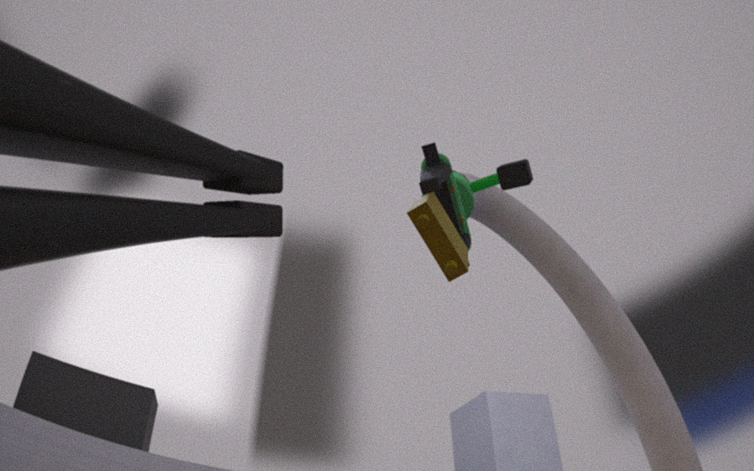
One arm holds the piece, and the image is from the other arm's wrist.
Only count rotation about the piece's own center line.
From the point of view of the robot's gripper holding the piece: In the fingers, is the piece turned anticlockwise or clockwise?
clockwise
